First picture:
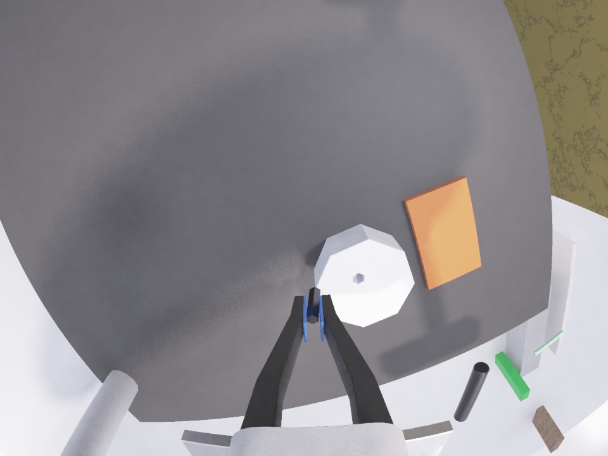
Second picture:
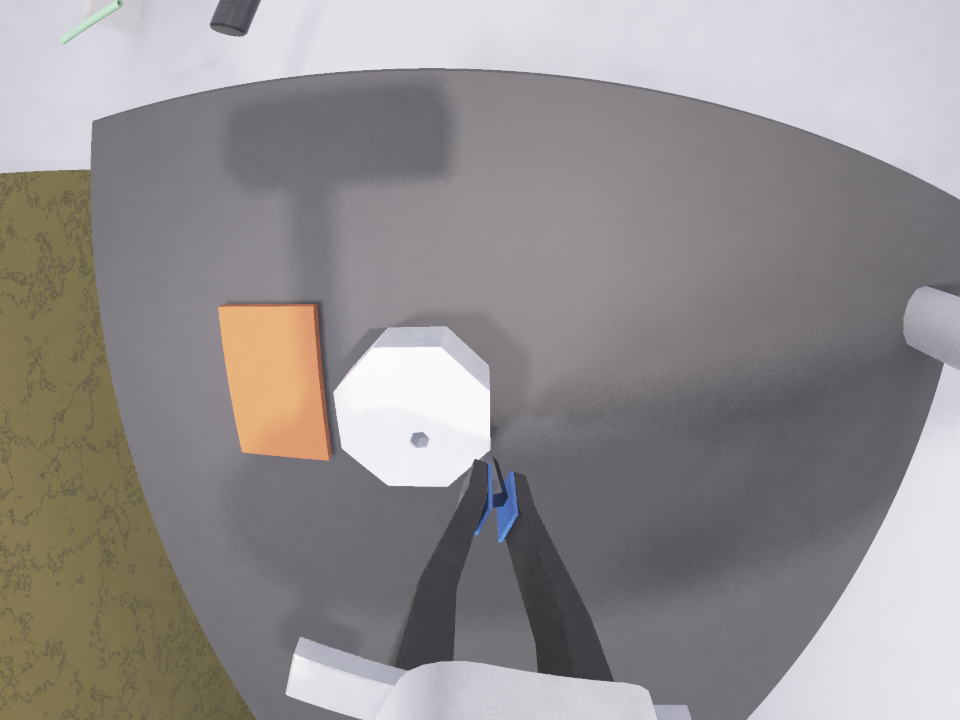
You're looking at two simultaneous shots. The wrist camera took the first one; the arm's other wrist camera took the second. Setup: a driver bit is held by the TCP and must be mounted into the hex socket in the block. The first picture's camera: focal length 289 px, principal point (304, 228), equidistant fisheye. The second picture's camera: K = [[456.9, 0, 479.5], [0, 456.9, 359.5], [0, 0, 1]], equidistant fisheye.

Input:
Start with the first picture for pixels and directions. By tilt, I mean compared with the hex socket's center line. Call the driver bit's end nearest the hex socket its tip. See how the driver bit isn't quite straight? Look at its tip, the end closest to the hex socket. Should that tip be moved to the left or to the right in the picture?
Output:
Left

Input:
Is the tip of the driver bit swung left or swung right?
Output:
It's swung right.

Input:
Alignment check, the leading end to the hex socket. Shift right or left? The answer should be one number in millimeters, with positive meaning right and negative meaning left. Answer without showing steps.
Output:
+33

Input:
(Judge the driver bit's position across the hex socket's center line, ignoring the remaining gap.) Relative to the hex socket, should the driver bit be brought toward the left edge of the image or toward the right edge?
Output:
It should be brought toward the right edge.

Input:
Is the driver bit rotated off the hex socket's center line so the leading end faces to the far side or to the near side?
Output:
Near side

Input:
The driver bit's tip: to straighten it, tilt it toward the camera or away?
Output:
Away, by 4°.
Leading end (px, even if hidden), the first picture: (315, 291)
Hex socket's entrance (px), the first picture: (358, 279)
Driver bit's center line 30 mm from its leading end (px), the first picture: (312, 318)
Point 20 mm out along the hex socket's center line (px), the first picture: (363, 293)
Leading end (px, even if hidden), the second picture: (488, 463)
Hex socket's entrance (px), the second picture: (419, 440)
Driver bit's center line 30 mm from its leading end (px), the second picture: (497, 498)
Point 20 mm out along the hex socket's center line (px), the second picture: (414, 463)
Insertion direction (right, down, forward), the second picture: [0.01, -0.33, 0.94]
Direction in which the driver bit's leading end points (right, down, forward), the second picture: [-0.11, -0.28, 0.95]
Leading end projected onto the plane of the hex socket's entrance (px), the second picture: (488, 455)
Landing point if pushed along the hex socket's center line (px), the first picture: (314, 286)

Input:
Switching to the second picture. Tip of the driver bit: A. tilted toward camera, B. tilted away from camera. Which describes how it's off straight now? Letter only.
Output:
B
